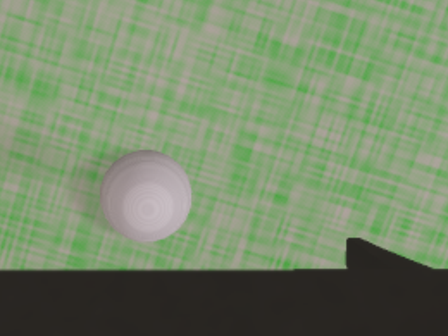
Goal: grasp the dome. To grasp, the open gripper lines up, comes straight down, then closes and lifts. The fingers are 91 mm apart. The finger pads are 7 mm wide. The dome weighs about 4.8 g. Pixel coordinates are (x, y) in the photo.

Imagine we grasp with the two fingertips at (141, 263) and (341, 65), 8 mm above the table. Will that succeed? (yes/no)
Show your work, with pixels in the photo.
Way in: clear.
The fingers overlap it by 5 mm from their tips.
They only catch its edge, so the first finger pushes it aside.
Answer: no
